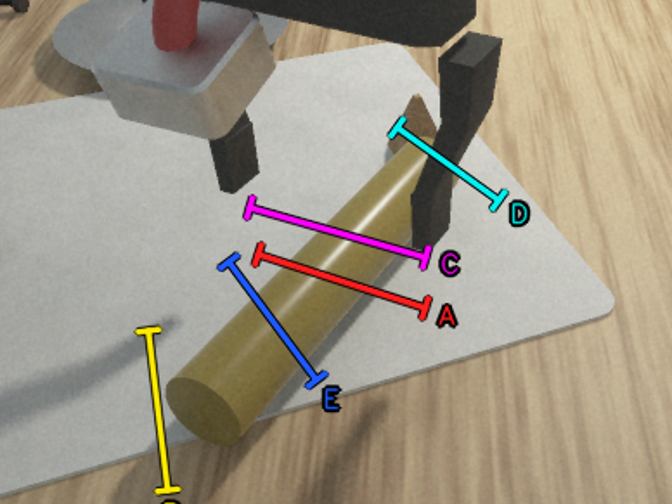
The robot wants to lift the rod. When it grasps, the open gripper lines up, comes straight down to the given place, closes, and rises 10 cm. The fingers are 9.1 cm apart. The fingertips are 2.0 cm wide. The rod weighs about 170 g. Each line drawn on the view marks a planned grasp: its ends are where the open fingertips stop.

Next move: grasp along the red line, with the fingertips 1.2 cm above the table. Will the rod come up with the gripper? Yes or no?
Yes
